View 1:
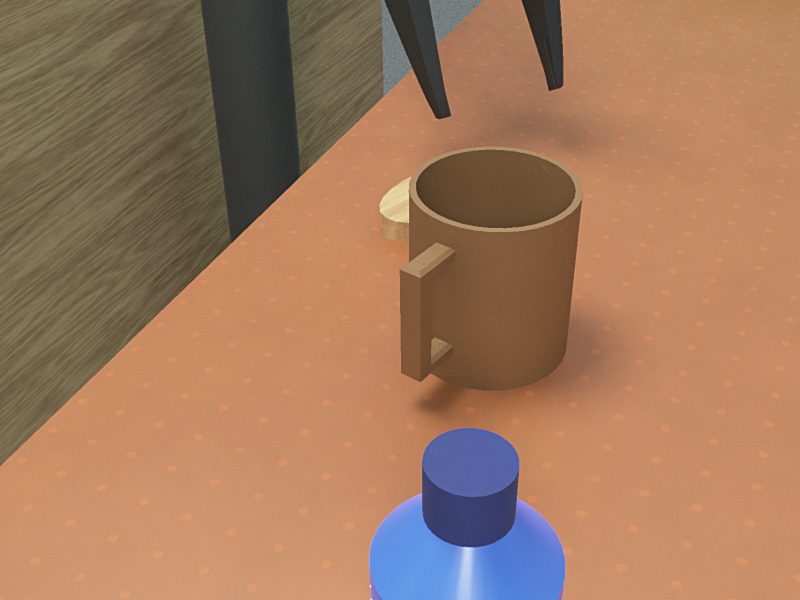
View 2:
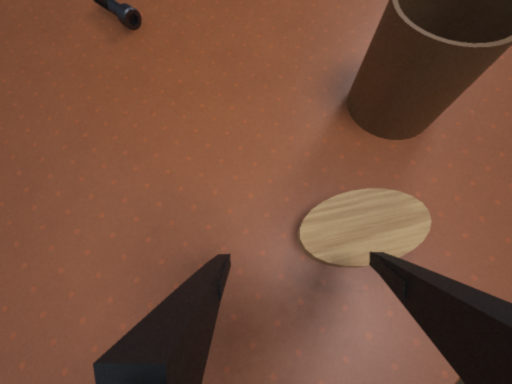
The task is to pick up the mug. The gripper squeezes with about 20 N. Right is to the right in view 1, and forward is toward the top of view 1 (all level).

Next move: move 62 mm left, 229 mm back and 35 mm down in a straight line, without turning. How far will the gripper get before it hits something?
About 180 mm
